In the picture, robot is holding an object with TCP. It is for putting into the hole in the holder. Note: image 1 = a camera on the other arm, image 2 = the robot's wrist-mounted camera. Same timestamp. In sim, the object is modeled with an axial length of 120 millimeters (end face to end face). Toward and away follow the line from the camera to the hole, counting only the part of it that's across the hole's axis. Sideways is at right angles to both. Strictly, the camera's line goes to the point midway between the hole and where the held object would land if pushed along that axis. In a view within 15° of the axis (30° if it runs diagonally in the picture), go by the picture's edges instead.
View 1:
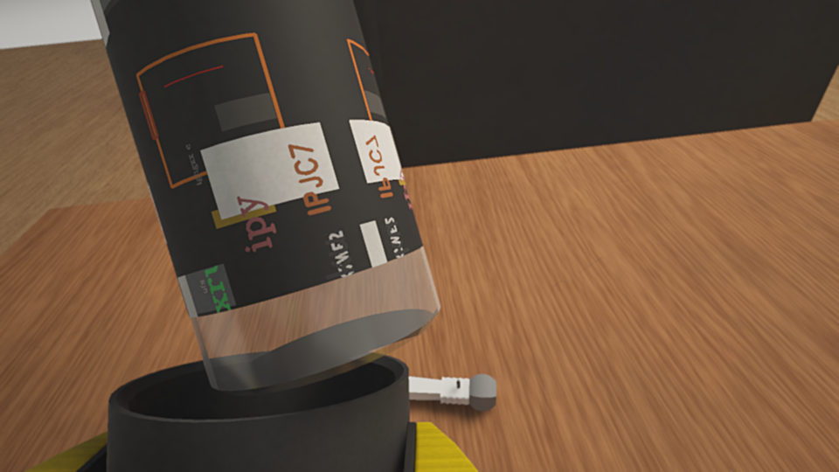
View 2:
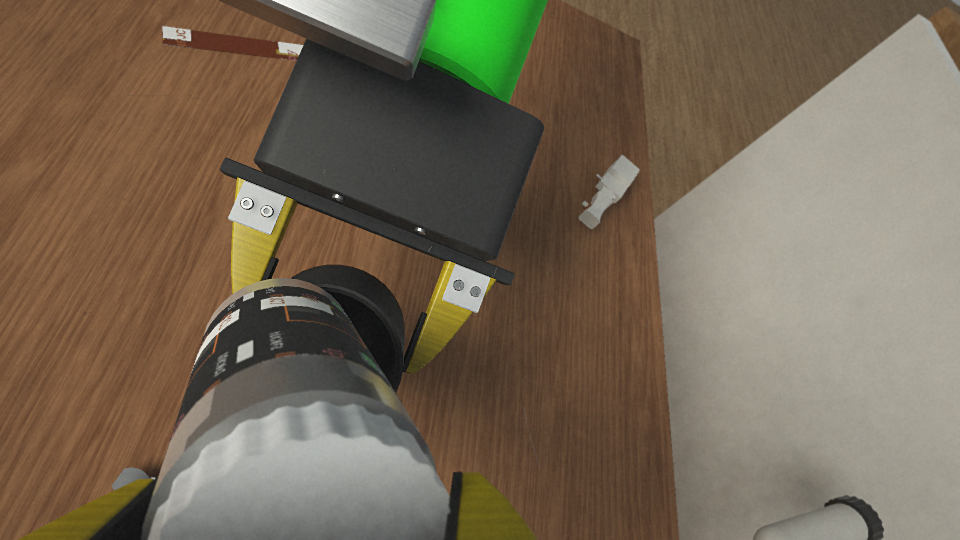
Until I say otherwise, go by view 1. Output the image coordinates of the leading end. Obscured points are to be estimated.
(333, 344)

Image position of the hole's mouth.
(273, 374)

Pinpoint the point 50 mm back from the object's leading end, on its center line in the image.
(270, 131)

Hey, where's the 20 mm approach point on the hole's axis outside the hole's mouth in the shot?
(273, 290)

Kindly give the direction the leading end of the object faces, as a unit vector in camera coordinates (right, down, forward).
[0.28, 0.96, 0.04]

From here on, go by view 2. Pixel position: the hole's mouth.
(320, 363)

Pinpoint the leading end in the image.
(281, 344)

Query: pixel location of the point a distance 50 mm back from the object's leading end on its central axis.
(288, 399)

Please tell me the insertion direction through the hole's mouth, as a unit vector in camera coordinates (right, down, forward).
[-0.13, -0.19, 0.97]

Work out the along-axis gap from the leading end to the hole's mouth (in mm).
7.6 mm

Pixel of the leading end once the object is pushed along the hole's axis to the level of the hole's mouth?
(286, 338)

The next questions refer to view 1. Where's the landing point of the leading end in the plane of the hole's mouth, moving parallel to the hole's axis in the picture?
(334, 378)

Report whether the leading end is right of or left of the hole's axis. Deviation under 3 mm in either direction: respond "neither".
Right

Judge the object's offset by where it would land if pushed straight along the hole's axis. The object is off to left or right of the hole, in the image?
Right

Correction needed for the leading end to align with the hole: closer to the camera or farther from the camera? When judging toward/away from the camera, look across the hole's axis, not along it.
Farther

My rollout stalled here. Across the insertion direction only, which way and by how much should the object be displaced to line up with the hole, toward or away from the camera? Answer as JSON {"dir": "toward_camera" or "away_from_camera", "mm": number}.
{"dir": "away_from_camera", "mm": 9.4}

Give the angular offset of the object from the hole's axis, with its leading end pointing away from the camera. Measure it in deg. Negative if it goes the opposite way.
2

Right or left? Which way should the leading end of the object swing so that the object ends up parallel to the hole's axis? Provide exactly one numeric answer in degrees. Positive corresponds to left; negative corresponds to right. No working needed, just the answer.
16

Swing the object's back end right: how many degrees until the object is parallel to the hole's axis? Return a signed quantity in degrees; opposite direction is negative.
16
